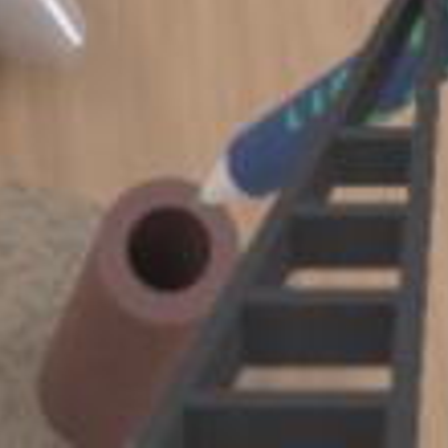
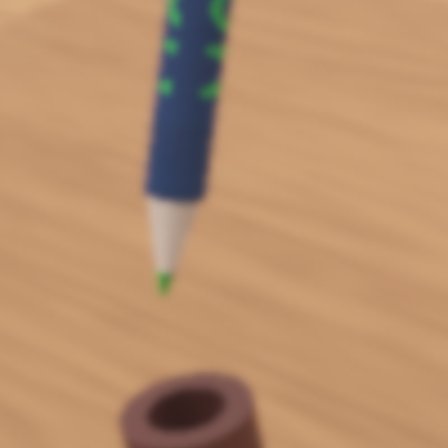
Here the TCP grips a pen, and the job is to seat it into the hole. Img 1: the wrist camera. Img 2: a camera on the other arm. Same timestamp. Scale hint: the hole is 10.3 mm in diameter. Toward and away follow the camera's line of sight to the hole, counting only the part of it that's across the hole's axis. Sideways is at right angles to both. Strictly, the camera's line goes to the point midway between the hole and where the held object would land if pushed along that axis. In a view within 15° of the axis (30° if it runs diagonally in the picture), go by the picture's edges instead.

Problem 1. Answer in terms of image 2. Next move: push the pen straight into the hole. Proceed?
No. Tilt the pen's back end 18° left and 8° towards the camera, pivoting on its lower end. Shift the pen 1.5 mm away from the camera. Then guide it straight in.
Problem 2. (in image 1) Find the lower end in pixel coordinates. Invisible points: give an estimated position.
(195,203)
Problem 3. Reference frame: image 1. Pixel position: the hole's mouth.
(169,249)
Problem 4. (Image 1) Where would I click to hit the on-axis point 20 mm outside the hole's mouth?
(204,179)
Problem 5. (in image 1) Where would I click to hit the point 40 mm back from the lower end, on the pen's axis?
(404,63)
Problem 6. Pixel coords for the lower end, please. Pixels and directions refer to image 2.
(163,294)
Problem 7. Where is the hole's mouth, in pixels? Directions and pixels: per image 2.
(186,409)
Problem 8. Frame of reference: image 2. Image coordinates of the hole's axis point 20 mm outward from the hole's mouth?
(154,266)
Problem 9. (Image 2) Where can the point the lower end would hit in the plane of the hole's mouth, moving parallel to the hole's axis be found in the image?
(190,414)
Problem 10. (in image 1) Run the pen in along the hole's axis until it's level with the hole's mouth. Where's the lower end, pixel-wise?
(166,261)
